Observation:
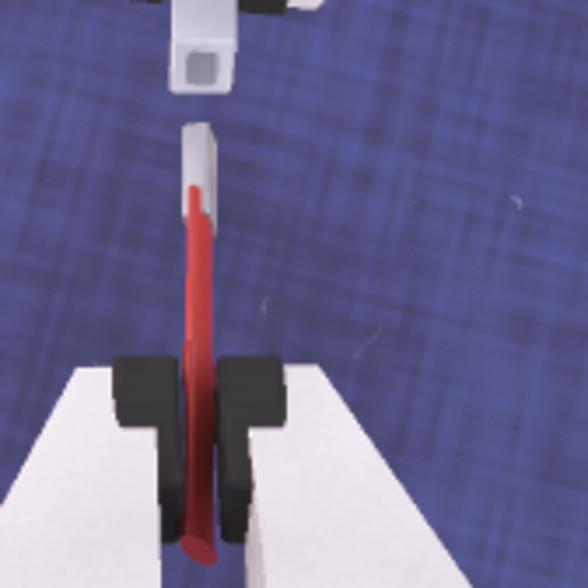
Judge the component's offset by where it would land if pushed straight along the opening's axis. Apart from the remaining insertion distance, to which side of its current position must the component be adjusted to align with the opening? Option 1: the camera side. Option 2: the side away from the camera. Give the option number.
1
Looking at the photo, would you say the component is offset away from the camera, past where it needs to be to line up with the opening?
Yes
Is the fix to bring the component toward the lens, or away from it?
Toward the lens, 3 mm.
